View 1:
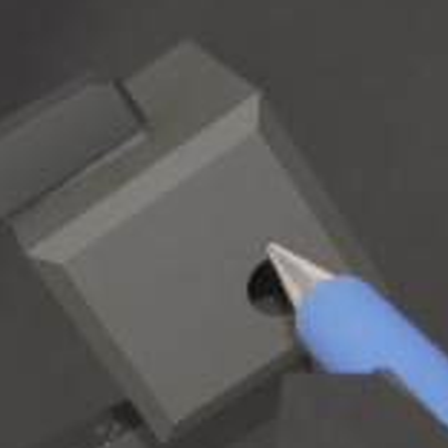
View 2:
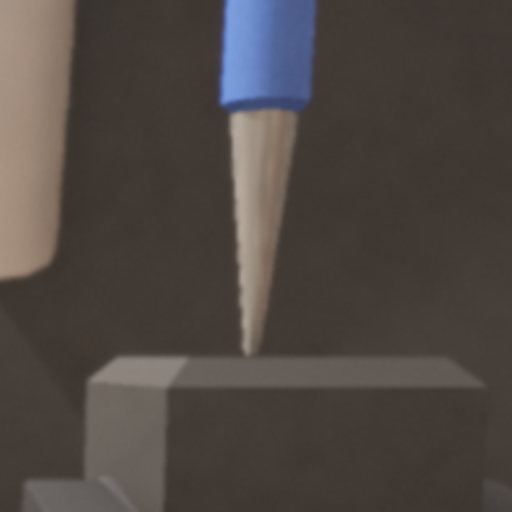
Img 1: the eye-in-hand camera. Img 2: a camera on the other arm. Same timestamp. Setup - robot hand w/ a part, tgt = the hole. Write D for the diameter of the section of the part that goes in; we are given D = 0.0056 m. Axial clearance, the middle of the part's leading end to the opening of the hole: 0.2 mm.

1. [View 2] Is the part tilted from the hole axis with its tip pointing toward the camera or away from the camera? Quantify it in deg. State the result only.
0 deg

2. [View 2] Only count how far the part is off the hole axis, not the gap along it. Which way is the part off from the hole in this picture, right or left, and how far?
Left, 4 mm

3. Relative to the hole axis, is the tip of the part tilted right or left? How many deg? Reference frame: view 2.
Left, 1 deg
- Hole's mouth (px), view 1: (278, 286)
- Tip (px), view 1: (272, 249)
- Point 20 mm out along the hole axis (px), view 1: (334, 347)
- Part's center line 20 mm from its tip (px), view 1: (330, 309)
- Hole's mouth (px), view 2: (297, 357)
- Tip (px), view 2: (251, 355)
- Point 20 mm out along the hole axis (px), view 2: (307, 130)
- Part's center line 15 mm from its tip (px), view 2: (260, 187)
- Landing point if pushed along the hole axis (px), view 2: (251, 357)
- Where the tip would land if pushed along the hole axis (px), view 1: (272, 248)
